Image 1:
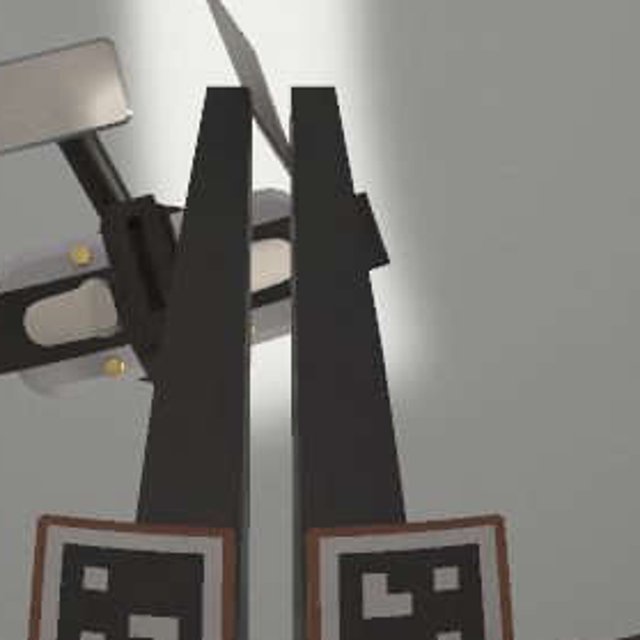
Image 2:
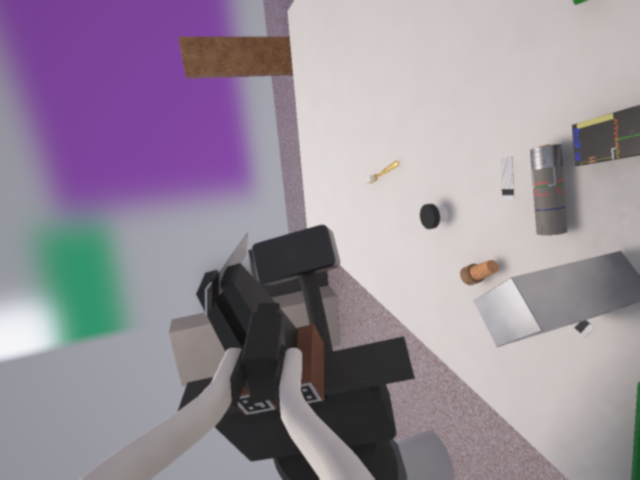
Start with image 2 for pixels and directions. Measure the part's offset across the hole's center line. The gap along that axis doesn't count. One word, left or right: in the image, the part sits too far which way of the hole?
left

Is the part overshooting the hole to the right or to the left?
left

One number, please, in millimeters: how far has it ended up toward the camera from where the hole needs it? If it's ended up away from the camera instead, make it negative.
+1.2 mm

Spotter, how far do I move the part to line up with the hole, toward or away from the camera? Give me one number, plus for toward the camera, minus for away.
-1.2 mm

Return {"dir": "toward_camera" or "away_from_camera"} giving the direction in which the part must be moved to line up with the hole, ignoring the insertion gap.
{"dir": "away_from_camera"}

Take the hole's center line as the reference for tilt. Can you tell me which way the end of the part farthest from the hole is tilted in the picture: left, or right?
Right
